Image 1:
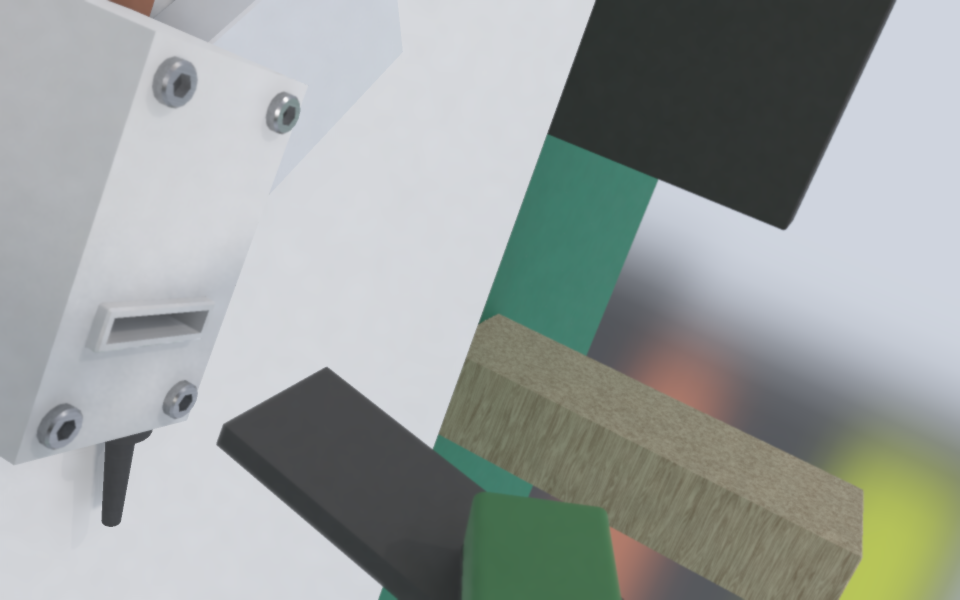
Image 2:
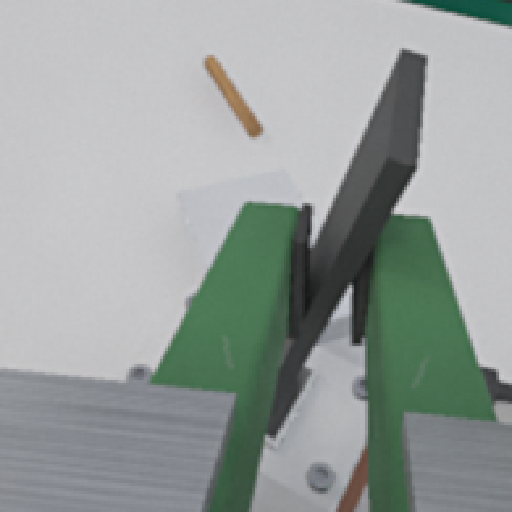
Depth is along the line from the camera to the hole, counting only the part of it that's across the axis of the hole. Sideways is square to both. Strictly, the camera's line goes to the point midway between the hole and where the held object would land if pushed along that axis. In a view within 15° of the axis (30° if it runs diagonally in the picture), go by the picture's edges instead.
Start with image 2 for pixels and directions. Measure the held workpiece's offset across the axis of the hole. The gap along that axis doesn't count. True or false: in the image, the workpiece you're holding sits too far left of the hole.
True
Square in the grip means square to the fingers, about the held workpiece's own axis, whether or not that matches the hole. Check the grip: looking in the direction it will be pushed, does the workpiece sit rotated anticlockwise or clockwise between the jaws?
It sits rotated clockwise between the jaws.
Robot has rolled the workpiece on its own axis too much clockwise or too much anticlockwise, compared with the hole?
anticlockwise
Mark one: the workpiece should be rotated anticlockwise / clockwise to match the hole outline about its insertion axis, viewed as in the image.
clockwise
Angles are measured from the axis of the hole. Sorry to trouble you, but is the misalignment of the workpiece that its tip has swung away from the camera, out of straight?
Yes
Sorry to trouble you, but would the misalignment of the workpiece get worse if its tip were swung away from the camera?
Yes
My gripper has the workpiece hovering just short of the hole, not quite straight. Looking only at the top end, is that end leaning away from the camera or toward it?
Toward the camera.
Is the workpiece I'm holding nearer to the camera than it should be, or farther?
It's nearer than it should be.
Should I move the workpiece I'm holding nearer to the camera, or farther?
I should move it farther.
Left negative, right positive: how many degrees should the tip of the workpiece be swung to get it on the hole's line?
9°
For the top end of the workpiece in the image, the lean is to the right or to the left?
right
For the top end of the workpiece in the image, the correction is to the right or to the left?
left
